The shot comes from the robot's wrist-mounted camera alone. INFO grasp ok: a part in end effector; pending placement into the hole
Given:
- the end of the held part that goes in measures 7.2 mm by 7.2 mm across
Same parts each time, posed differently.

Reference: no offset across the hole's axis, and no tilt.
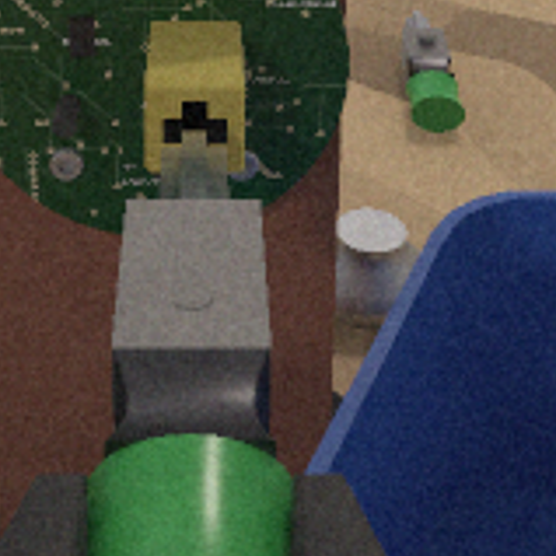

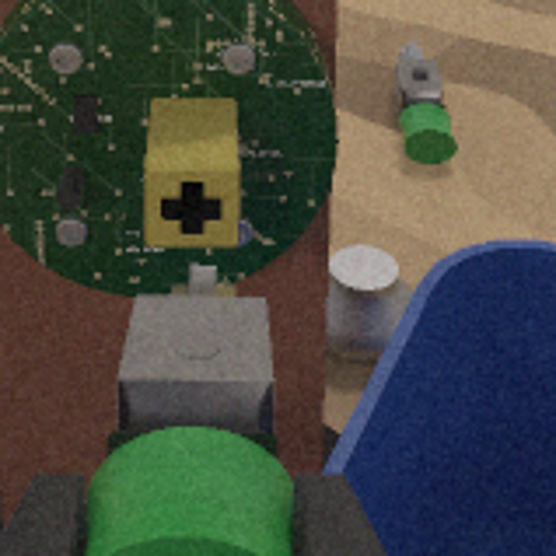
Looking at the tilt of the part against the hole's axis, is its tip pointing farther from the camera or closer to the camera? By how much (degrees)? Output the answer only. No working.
Farther, 20°

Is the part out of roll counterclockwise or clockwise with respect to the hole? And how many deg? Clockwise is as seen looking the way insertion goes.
0°

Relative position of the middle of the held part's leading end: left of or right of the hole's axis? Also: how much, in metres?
Right, 0.0014 m
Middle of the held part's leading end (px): x=203, y=296
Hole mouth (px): x=191, y=208
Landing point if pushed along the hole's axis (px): x=203, y=220

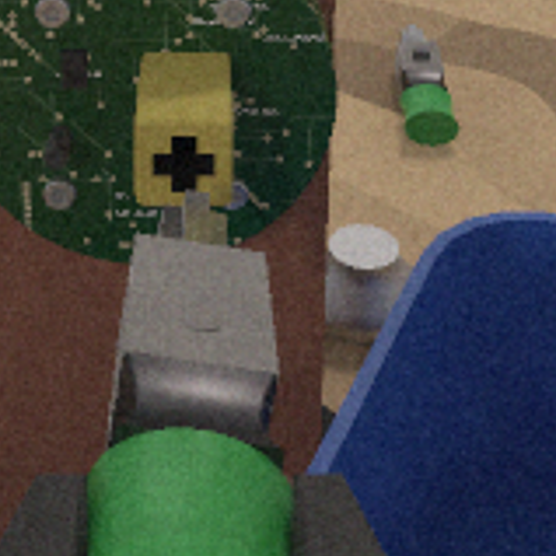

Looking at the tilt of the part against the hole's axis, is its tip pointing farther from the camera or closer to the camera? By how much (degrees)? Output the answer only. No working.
Farther, 9°

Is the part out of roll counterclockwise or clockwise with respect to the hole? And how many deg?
Clockwise, 9°

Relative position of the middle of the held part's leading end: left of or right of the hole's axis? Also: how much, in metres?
Right, 0.0011 m
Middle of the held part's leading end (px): x=192, y=220
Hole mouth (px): x=183, y=164
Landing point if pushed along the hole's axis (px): x=193, y=181

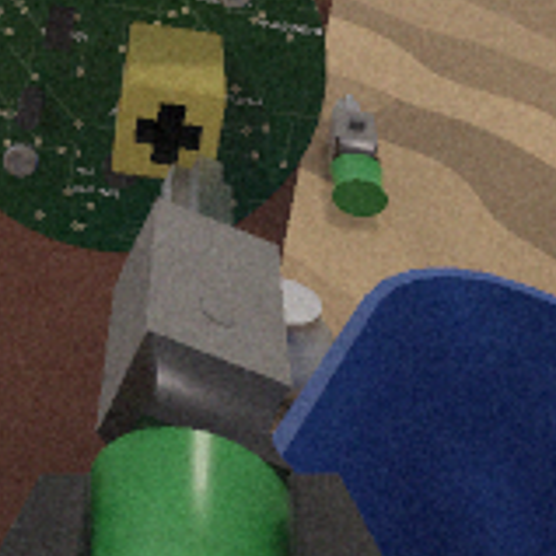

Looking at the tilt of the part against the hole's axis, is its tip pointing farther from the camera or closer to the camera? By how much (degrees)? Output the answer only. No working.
0°

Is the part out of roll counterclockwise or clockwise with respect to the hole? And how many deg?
Clockwise, 14°

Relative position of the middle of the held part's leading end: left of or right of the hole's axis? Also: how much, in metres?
Right, 0.0034 m
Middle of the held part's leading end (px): x=197, y=183
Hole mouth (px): x=168, y=134
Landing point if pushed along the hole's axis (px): x=197, y=175
